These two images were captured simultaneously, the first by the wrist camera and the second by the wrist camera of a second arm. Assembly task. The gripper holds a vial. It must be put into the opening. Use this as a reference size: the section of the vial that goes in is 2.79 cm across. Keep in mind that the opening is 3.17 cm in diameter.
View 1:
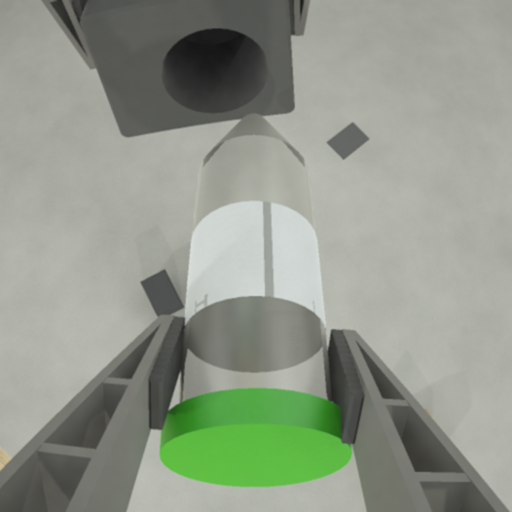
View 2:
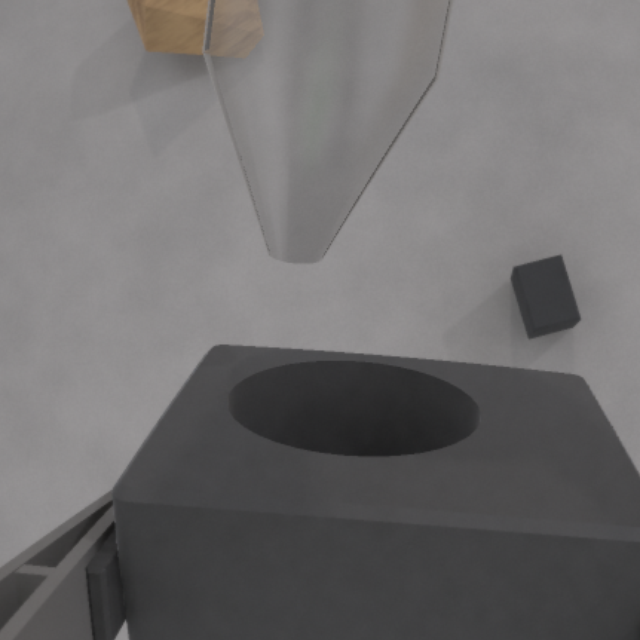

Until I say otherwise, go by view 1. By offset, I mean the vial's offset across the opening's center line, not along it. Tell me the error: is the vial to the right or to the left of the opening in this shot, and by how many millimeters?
To the right, 9.5 millimeters

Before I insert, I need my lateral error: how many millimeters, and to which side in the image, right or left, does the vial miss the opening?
9.5 mm, right

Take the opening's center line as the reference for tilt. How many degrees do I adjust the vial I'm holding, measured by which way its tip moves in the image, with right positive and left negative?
-4.5°

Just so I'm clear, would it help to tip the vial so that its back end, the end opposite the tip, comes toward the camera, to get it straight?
No

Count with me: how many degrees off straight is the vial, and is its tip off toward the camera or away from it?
5.5 degrees, away from the camera.

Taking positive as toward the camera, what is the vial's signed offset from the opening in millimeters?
-8.0 mm
